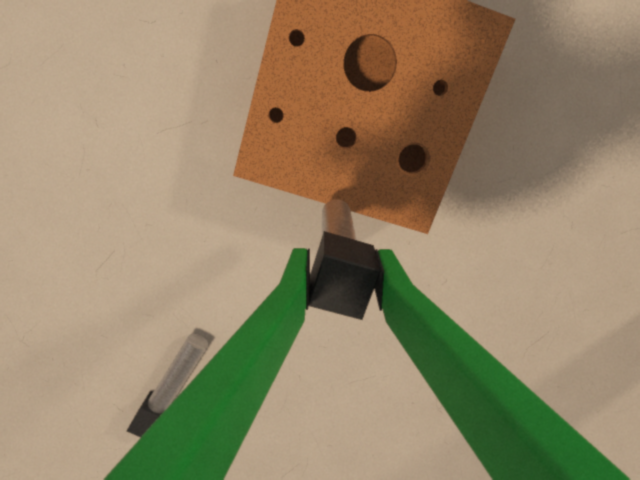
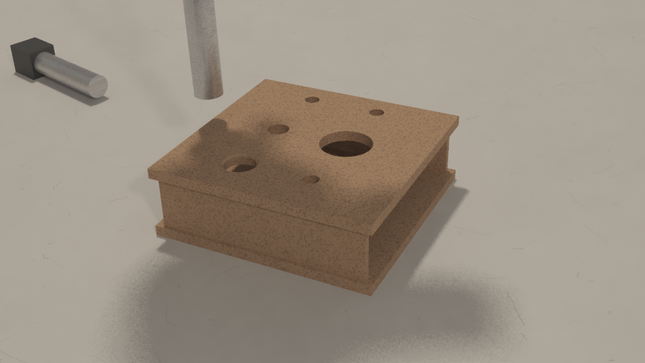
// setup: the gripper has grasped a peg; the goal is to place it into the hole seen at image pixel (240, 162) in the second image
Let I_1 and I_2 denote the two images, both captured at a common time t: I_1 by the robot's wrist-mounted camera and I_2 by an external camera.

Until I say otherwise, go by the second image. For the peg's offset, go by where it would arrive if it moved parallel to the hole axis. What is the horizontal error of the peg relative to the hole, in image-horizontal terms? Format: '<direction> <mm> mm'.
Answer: left 11.2 mm

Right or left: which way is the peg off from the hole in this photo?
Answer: It's off to the left.

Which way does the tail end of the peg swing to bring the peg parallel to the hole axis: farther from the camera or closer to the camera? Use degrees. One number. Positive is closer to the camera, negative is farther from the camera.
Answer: 1.2

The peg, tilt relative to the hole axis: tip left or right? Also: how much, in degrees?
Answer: Right, 0.9°

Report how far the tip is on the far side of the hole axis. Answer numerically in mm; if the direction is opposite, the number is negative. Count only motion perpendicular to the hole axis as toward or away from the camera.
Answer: 43.1

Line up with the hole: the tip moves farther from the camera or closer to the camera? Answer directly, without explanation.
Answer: Closer
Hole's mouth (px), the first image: x=413, y=159
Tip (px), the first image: x=336, y=213
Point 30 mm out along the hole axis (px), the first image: x=429, y=170
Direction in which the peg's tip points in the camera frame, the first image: [-0.01, -0.34, 0.94]
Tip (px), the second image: x=208, y=93
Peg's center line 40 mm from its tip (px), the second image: x=199, y=10
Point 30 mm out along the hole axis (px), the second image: x=235, y=99
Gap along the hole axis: 13.8 mm
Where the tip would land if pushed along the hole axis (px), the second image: x=211, y=120
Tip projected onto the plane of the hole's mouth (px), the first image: x=335, y=206

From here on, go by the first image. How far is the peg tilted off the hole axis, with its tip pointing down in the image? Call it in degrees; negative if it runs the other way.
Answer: -1.2

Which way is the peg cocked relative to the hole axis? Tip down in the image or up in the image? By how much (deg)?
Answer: Up, 1.2°
